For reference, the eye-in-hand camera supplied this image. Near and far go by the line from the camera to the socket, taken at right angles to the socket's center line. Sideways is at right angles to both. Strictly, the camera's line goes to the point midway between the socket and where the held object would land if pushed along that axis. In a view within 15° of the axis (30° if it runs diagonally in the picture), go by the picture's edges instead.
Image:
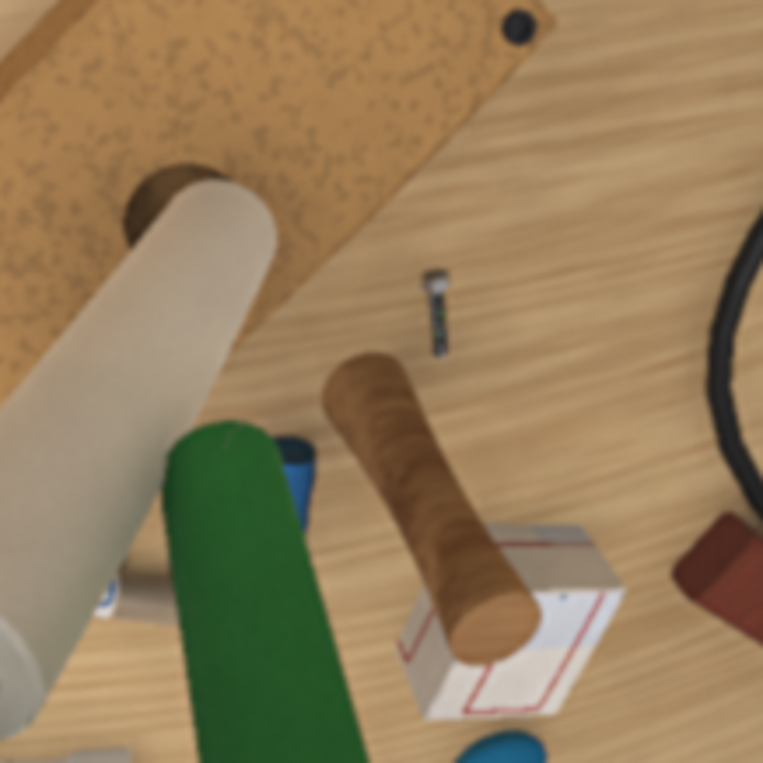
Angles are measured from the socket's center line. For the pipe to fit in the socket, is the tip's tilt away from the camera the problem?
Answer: Yes
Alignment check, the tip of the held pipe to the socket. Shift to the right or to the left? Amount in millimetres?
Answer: 3.4 mm left
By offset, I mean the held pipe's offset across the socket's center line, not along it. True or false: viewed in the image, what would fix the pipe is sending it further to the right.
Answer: False
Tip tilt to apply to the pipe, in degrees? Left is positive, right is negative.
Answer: +20°
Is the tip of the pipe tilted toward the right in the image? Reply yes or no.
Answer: yes
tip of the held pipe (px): (218, 236)
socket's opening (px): (184, 221)
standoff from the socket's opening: 10.2 mm
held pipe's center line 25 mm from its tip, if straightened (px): (258, 324)
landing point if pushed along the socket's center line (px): (206, 208)
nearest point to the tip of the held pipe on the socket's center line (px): (195, 250)
